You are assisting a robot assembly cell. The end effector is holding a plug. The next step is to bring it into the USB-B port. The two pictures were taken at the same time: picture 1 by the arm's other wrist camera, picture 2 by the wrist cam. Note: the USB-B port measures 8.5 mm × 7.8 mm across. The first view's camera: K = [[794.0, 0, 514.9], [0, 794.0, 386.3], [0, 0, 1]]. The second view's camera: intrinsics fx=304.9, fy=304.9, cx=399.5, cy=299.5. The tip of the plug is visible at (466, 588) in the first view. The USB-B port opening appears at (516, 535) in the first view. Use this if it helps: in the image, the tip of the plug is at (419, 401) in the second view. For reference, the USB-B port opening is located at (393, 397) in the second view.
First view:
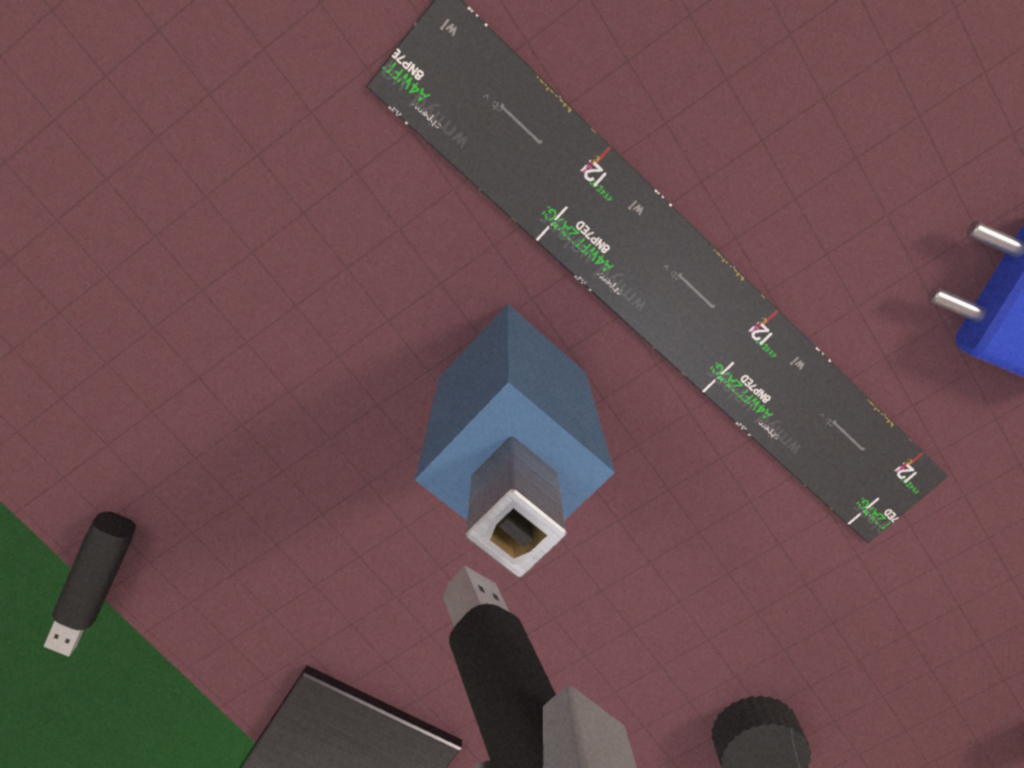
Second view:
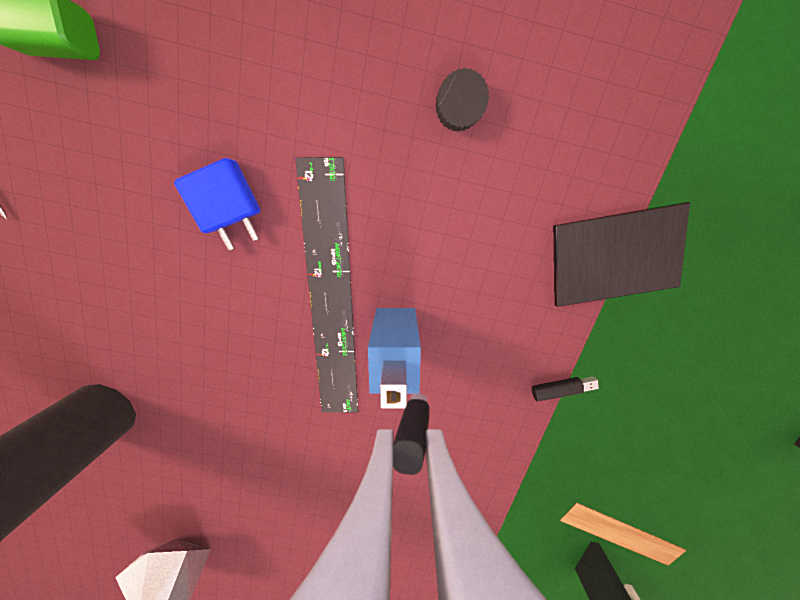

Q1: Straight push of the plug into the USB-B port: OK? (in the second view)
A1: No. Tilt the plug's rear end 8° right and 16° away from the camera, pivoting on its tip. Move the plug 12.8 mm left and 0.9 mm toward the camera. Then push it straight in.
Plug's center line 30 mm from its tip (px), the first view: (518, 711)
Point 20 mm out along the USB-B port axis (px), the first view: (517, 601)
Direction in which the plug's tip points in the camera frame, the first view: [-0.31, -0.39, 0.87]
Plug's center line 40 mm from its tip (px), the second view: (410, 443)
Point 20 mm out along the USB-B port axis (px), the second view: (392, 425)
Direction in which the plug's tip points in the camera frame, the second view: [0.15, -0.05, 0.99]
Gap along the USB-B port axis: 2.9 mm
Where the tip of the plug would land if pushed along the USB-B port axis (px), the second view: (419, 397)
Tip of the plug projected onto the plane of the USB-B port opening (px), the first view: (467, 579)

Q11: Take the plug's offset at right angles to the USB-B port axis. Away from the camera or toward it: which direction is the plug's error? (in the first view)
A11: Away from the camera.

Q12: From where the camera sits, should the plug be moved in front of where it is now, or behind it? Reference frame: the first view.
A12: in front
